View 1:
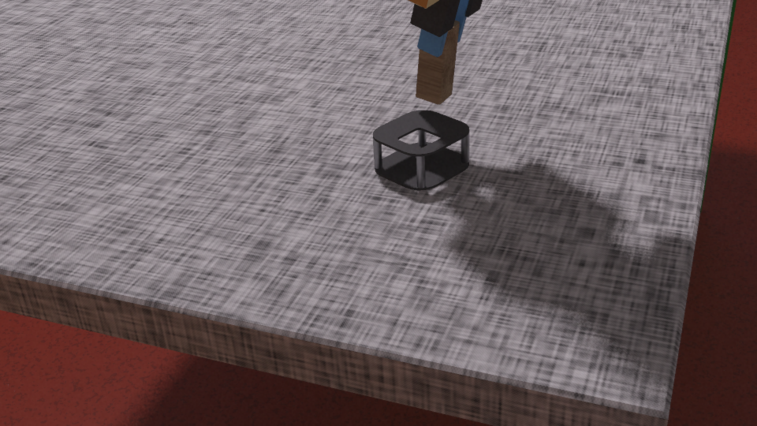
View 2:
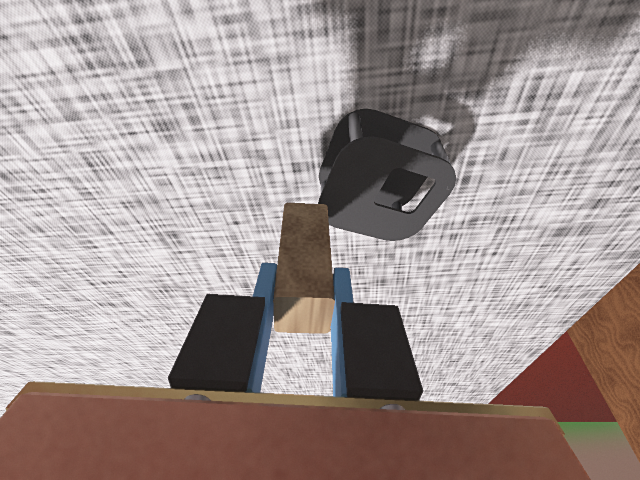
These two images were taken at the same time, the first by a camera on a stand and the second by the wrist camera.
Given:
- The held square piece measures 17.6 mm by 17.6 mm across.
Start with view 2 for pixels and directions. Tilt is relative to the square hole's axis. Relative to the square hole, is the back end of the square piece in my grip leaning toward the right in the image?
Yes
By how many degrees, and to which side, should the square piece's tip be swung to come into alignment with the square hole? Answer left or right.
4 degrees, right
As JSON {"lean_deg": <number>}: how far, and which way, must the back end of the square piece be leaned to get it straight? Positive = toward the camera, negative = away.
{"lean_deg": -7}
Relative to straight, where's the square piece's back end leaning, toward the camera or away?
It's leaning toward the camera.
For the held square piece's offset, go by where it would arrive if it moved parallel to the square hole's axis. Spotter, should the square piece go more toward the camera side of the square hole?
Yes
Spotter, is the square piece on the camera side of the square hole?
No
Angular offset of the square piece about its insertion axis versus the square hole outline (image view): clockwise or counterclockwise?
counterclockwise
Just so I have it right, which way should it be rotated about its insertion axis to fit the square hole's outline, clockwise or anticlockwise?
Clockwise
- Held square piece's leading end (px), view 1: (433, 95)
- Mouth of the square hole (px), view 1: (419, 137)
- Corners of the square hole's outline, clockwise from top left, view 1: (395, 138), (418, 126), (443, 136), (420, 148)
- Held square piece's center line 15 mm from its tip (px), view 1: (435, 73)
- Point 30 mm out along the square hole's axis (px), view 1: (418, 90)
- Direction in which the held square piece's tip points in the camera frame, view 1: [-0.04, 0.79, 0.61]
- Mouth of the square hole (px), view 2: (403, 192)
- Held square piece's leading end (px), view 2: (305, 221)
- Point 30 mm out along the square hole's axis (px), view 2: (418, 247)
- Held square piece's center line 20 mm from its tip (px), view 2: (304, 253)
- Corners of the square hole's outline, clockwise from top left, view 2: (394, 166), (439, 180), (412, 215), (371, 204)
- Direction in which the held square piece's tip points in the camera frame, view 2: [-0.02, -0.66, 0.75]
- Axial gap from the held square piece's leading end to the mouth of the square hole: 8.3 mm
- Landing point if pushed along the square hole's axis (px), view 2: (306, 207)
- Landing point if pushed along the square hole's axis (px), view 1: (434, 107)
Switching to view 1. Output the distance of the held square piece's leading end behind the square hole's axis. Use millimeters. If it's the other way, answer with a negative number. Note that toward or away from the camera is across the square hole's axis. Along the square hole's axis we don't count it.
40.5
